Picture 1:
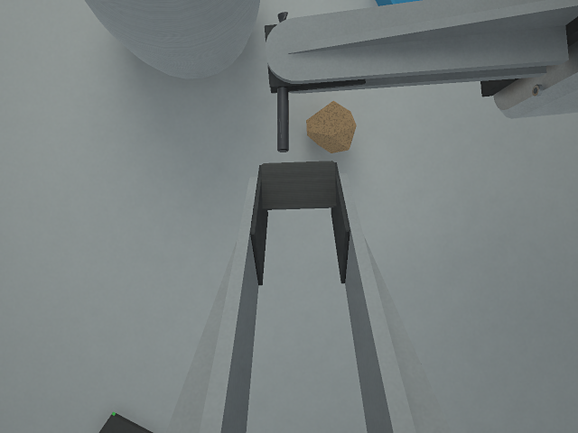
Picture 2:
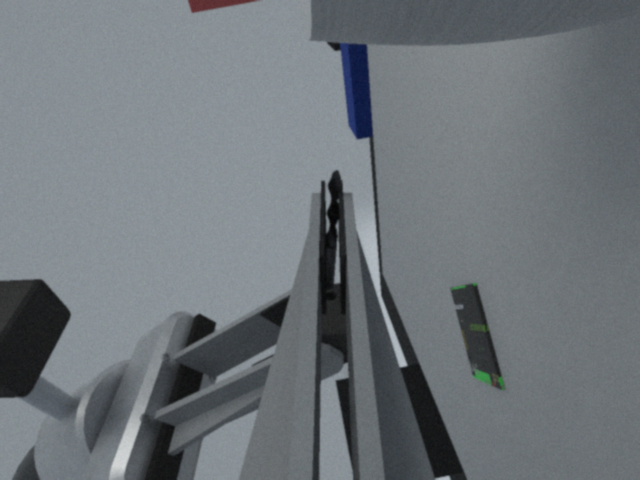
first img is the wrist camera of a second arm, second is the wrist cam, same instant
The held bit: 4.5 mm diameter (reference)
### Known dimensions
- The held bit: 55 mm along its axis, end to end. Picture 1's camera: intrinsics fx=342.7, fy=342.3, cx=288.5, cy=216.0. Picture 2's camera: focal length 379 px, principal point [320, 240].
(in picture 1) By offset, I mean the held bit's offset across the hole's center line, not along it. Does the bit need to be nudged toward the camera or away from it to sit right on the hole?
Away from it
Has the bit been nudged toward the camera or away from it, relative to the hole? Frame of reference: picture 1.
Toward it
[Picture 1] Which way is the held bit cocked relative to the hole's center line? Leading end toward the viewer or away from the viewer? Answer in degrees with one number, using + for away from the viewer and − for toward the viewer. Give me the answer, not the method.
-3
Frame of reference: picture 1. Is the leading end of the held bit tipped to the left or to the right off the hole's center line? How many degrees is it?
2° left
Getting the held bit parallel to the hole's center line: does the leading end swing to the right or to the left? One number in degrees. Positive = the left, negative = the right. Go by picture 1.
-2
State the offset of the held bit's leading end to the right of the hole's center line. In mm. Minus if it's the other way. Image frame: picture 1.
0
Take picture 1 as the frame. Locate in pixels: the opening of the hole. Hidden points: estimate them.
[284, 167]
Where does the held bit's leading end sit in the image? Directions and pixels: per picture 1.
[283, 151]
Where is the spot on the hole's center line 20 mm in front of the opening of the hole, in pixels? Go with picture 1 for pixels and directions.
[282, 115]
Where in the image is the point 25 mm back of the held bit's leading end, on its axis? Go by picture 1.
[282, 87]
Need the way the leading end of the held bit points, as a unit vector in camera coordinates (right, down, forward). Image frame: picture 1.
[0.00, 1.00, -0.07]
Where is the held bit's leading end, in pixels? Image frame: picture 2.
[328, 286]
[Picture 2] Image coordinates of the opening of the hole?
[331, 295]
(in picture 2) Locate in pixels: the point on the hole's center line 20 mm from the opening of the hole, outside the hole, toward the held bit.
[330, 263]
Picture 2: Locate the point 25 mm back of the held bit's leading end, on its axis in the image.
[331, 242]
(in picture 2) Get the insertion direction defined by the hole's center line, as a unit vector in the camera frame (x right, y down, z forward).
[0.03, 0.73, 0.68]
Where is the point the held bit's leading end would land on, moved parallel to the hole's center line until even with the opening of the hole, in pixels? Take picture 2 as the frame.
[328, 295]
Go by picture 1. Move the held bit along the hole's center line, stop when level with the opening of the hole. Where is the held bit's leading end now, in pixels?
[283, 167]
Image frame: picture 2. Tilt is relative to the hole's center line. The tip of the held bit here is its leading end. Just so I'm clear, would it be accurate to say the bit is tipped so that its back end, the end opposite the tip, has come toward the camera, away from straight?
Yes
